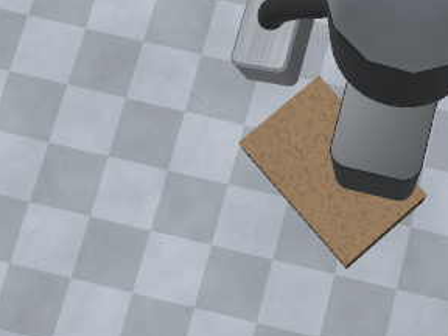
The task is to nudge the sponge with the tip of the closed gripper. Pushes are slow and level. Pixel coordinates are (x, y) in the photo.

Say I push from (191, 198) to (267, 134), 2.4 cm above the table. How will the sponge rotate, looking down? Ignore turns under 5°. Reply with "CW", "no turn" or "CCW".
CW
